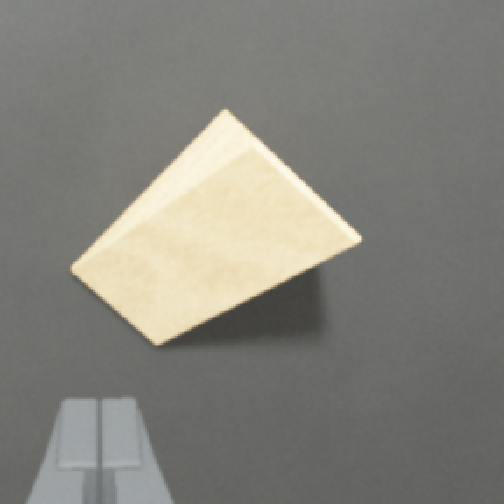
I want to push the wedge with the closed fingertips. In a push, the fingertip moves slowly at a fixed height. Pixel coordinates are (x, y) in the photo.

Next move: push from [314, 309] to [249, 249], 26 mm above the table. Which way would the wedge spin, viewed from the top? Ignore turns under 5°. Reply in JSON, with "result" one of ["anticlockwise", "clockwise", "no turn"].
{"result": "no turn"}
